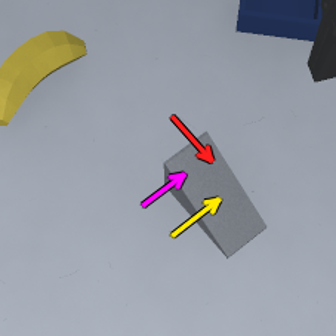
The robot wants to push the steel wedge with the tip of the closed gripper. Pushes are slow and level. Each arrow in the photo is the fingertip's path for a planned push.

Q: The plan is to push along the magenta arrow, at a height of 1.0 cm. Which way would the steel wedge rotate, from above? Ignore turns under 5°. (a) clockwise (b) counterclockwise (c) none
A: a
